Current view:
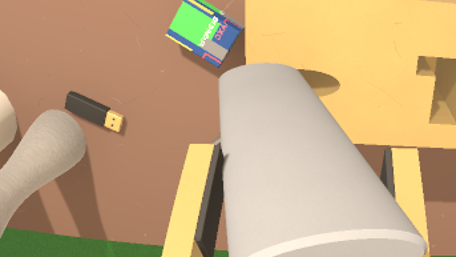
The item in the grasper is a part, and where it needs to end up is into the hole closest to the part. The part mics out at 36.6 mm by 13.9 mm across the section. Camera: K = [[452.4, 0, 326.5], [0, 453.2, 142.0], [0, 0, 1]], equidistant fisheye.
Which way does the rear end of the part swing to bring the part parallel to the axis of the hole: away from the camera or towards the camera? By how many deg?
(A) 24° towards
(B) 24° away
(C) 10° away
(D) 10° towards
C
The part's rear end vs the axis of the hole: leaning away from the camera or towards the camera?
towards
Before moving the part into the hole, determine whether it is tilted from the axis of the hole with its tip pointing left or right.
left
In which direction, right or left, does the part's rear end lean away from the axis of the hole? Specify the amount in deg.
12° right
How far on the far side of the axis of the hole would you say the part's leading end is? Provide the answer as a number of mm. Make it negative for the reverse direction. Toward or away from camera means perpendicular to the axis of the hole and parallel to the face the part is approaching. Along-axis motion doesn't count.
-3
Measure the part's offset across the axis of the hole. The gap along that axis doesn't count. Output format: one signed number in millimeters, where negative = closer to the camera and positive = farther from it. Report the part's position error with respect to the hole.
-3
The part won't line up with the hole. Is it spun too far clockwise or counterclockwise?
It's spun 2° too far counterclockwise.
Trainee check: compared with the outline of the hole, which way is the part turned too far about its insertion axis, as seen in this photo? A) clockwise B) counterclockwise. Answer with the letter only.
B
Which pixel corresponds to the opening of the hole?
[301, 83]
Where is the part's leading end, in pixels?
[259, 77]
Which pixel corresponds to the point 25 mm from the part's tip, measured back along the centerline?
[265, 93]
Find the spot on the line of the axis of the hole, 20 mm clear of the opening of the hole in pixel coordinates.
[298, 99]
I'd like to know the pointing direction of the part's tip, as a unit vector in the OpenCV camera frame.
[-0.23, -0.38, 0.90]
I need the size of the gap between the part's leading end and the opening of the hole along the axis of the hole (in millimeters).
17
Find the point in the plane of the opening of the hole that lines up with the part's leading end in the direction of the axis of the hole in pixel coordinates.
[265, 65]
